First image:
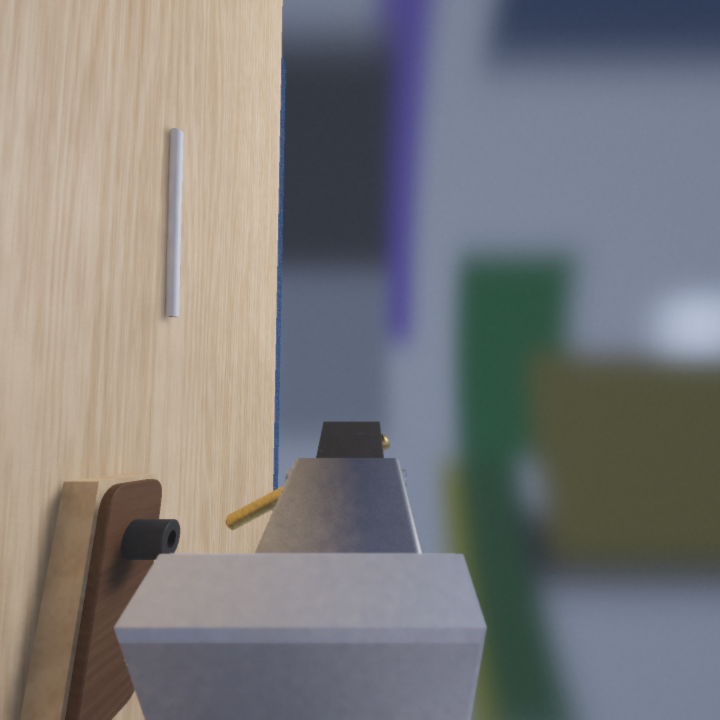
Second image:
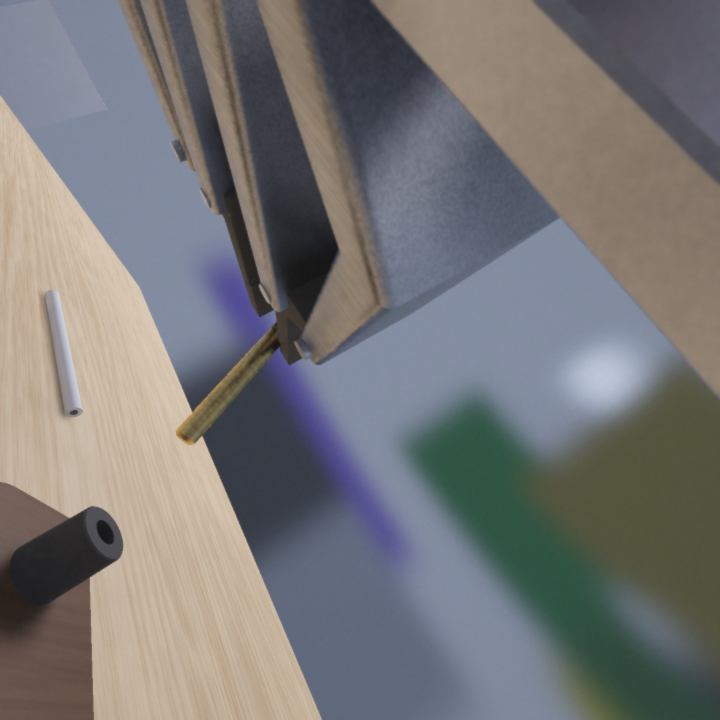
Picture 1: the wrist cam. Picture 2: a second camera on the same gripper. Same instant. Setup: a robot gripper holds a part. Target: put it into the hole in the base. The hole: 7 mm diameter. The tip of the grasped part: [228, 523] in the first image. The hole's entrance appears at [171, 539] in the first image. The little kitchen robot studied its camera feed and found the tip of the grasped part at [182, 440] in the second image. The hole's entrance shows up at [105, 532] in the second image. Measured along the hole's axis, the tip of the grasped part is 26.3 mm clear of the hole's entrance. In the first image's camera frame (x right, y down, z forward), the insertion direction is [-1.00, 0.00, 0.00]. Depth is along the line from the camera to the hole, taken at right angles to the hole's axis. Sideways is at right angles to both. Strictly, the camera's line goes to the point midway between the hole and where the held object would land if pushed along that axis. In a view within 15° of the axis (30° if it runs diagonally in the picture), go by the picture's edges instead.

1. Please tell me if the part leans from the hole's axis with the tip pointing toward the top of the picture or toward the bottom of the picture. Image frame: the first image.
down
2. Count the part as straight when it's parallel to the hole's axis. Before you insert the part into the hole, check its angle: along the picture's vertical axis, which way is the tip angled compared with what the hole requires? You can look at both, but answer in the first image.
Down
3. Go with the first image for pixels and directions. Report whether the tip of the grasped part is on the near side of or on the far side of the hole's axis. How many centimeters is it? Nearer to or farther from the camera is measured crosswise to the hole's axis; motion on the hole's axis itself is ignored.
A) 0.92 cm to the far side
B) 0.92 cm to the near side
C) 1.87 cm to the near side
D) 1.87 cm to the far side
B
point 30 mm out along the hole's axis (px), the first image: [242, 539]
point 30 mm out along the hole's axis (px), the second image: [214, 466]
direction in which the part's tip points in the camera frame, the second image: [-0.48, 0.71, -0.52]
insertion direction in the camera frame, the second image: [-0.83, 0.48, -0.29]
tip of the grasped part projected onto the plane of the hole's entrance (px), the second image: [84, 495]
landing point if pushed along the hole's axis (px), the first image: [164, 523]
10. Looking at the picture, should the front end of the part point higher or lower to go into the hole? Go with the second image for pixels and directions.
higher
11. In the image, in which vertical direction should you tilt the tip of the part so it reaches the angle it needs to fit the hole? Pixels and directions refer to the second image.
Up
